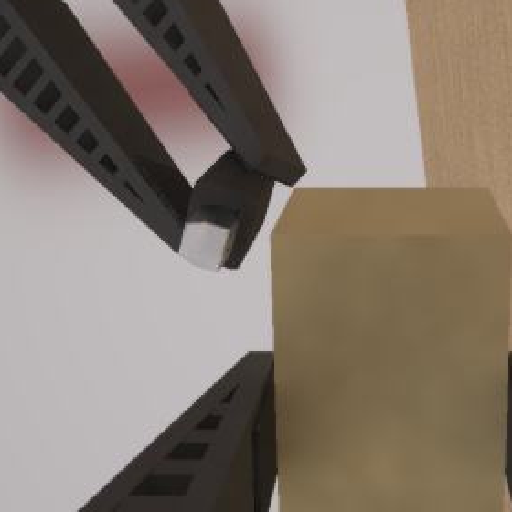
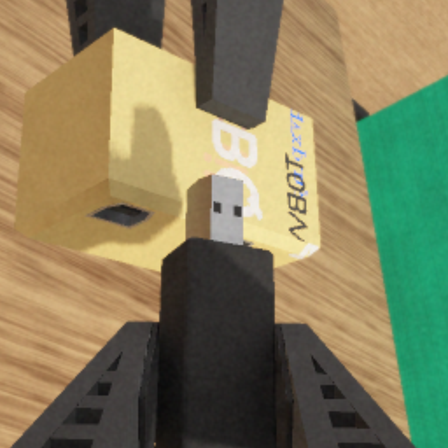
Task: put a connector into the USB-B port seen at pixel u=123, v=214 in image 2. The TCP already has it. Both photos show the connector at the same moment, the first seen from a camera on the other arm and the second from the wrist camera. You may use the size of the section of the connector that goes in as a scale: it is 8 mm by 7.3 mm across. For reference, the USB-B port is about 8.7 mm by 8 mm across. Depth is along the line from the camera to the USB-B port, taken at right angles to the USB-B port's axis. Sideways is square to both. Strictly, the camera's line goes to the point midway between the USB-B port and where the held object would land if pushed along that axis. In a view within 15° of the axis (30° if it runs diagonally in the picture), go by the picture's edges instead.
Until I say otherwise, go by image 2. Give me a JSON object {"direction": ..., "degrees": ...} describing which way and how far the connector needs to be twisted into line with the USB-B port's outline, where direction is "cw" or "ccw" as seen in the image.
{"direction": "cw", "degrees": 17}

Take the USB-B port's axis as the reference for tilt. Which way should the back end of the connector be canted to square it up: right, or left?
It should be canted right.

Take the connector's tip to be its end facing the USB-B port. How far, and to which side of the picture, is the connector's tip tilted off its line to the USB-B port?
2° to the right

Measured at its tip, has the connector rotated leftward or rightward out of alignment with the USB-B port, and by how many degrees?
Rightward, 2°

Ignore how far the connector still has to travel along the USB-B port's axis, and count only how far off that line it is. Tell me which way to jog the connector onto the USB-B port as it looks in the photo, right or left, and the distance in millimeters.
Left, 16 millimeters

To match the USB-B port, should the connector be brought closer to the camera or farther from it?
Farther

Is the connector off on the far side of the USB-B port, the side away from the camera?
No

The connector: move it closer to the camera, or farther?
Farther
